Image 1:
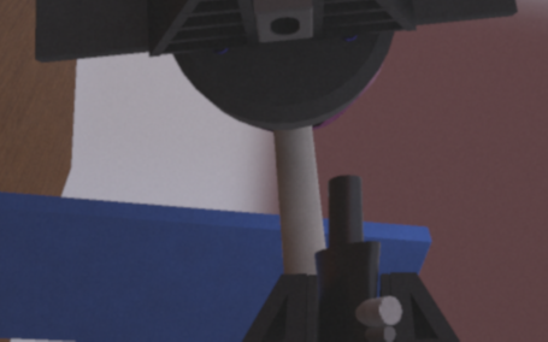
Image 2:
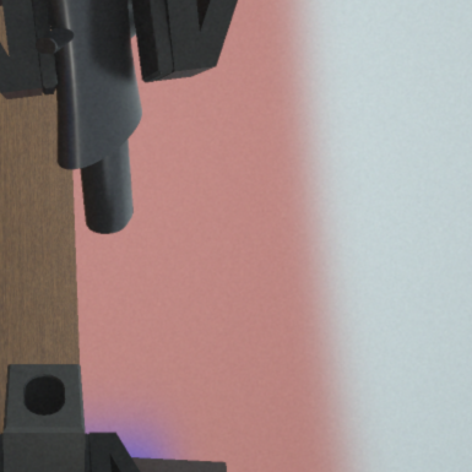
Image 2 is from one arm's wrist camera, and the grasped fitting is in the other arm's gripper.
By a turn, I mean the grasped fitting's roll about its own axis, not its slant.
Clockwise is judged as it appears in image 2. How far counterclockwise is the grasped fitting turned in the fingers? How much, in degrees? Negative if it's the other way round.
-29
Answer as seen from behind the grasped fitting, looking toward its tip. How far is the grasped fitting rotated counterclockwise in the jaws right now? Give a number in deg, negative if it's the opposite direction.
-29
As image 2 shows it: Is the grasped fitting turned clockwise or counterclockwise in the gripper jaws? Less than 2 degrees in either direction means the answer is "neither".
Clockwise
